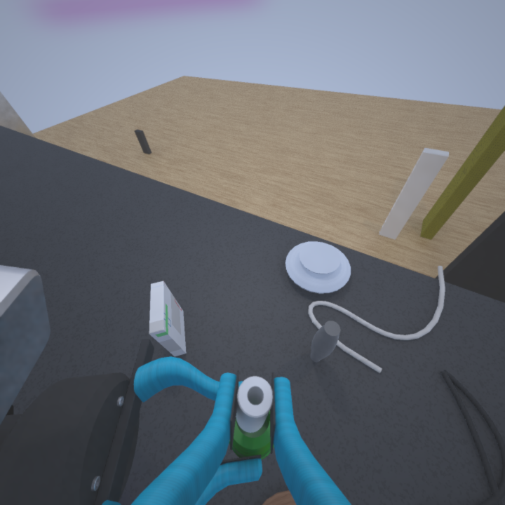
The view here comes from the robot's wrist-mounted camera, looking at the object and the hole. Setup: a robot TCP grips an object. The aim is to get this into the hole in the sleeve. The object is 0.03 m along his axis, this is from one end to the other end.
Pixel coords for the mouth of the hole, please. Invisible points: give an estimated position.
(252, 416)

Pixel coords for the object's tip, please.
(250, 413)

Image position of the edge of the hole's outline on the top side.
(252, 396)

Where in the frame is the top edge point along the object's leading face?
(250, 397)

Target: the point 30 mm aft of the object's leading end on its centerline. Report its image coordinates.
(255, 395)

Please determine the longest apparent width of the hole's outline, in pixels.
41 px

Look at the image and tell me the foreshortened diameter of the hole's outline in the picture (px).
34 px

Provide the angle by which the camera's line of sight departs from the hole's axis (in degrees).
15°

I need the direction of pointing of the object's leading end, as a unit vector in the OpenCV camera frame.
[-0.07, 0.74, 0.67]

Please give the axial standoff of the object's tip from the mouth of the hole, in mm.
14.6 mm

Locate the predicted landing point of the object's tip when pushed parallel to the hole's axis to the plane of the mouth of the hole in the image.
(250, 422)

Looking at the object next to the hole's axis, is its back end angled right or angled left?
Right

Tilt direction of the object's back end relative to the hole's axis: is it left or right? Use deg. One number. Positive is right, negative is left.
3

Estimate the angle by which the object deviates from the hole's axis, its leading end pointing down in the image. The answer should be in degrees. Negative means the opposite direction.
-4

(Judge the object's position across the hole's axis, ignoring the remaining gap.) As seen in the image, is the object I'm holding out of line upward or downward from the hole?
downward

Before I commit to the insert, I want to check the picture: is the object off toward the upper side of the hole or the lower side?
It's off toward the lower side in the picture.
